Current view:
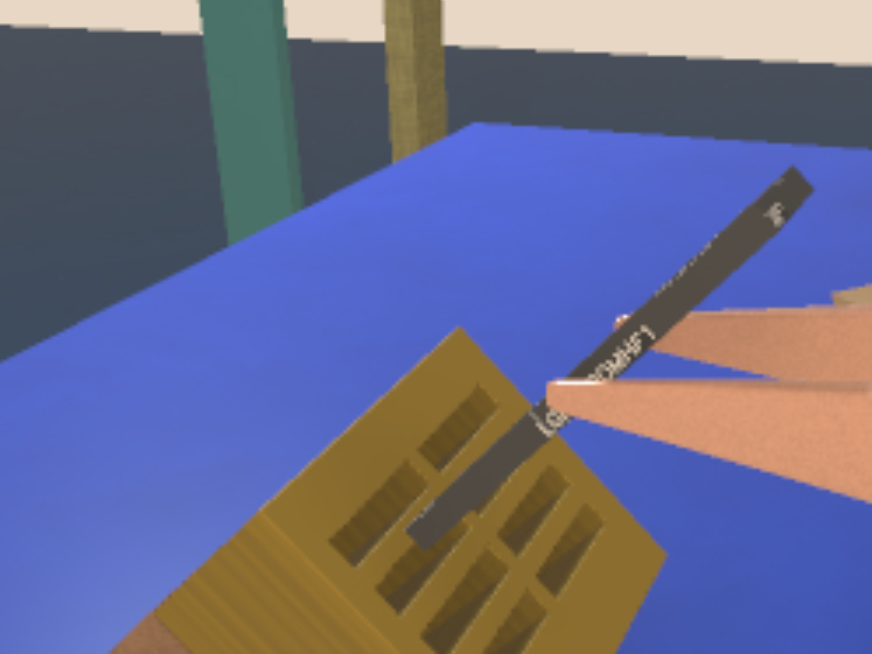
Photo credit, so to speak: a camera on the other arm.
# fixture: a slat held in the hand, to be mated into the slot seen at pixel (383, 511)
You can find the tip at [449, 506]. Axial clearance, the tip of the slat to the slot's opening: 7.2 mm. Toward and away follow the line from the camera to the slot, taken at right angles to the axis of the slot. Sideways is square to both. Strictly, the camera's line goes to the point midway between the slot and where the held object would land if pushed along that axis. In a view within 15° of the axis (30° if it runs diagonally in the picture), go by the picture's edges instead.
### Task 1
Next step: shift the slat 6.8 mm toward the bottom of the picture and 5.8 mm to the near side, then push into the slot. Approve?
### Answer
Not yet. That move goes the wrong way. Tilt the slat's back end 3 degrees to the near side, pivoting on its tip. Roll it 3 degrees counterclockwise, as seen from its back end. Move the slat 6.8 mm toward the top of the picture and 5.8 mm to the near side. Then guide it straight in.
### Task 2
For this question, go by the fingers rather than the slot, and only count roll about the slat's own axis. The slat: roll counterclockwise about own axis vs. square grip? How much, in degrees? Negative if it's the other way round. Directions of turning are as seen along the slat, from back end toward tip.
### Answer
0
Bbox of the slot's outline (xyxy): [329, 459, 431, 568]
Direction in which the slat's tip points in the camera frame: [-0.64, 0.52, 0.56]
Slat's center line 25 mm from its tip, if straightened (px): [547, 422]
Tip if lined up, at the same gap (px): [409, 488]
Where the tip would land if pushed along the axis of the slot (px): [423, 528]
